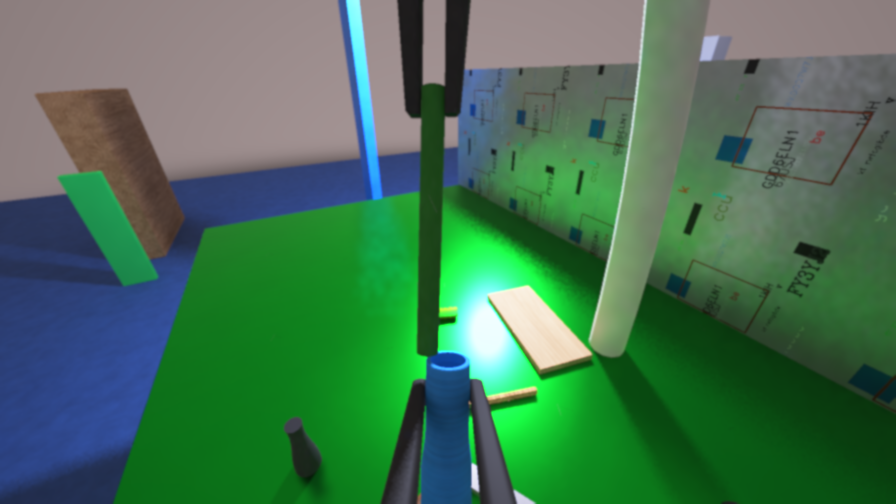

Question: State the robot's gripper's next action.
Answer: Move the grasped component 8.8 mm to the right and 7.1 mm toward the viewer. Then slide it straight in.

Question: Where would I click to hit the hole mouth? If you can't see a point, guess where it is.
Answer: (448, 359)

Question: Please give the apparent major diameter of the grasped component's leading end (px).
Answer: 22 px

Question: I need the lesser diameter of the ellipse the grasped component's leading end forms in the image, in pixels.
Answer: 10 px

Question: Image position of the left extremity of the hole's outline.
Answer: (430, 359)

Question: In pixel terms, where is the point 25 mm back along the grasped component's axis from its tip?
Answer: (428, 295)

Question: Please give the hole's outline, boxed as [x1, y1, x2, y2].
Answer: [430, 352, 466, 368]

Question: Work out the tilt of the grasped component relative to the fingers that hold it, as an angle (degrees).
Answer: 1.2°

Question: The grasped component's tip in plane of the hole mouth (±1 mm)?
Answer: yes

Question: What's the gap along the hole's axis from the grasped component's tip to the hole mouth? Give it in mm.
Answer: 0.3 mm

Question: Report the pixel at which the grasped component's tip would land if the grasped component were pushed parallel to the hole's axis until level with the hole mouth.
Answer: (427, 352)

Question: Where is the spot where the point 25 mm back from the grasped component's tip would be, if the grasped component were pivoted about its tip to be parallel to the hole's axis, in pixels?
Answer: (428, 295)
